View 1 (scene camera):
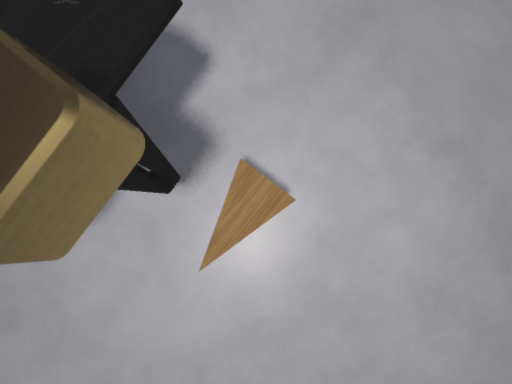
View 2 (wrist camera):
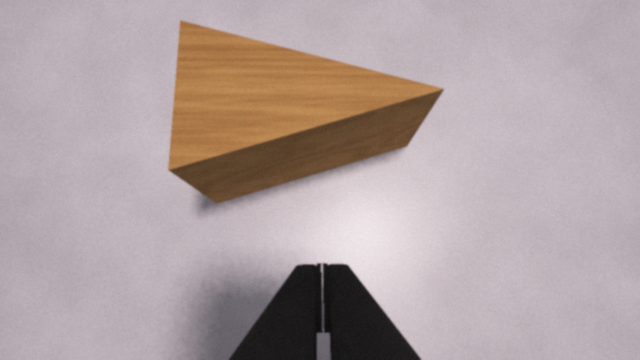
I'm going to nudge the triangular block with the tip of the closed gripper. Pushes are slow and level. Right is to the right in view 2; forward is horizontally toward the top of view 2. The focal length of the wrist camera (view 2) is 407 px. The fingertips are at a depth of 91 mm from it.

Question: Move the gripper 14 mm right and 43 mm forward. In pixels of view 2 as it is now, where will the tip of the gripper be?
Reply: (377, 91)

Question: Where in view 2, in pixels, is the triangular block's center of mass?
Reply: (274, 124)

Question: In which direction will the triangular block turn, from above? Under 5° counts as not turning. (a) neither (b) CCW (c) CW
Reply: b

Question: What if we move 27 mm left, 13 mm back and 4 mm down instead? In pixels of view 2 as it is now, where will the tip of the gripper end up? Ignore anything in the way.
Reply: (201, 331)

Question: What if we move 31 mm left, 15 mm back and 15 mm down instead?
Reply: (199, 330)

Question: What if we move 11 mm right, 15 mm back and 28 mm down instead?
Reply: (361, 325)

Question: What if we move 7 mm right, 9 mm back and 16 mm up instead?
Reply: (359, 318)
